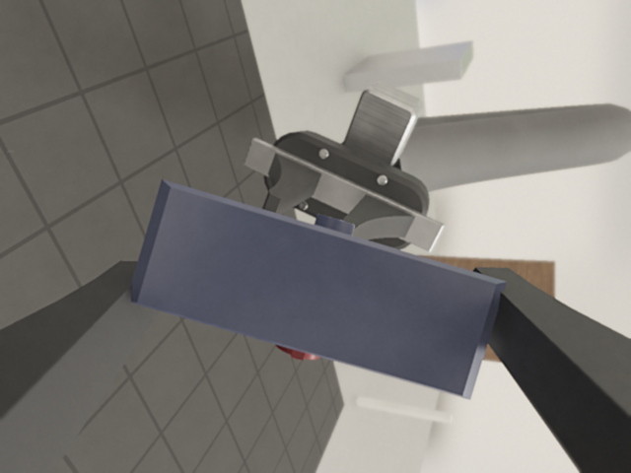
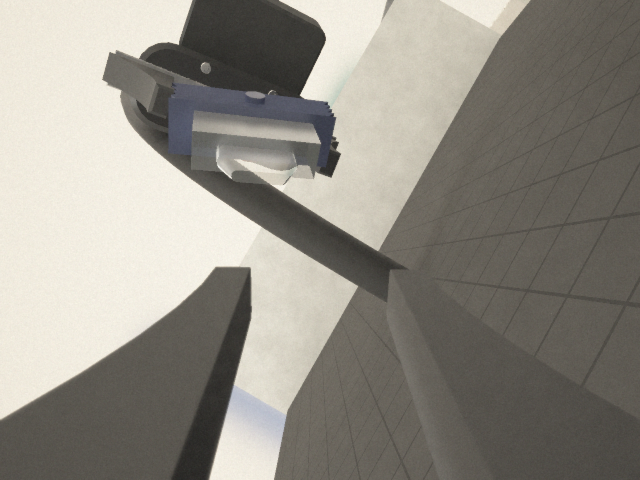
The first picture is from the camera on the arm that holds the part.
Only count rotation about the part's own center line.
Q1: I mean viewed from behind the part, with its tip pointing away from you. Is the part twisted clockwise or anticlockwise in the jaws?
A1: Clockwise
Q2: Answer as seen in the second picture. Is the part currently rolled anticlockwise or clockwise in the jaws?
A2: Anticlockwise
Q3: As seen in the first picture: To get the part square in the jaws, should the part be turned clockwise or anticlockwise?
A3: Anticlockwise
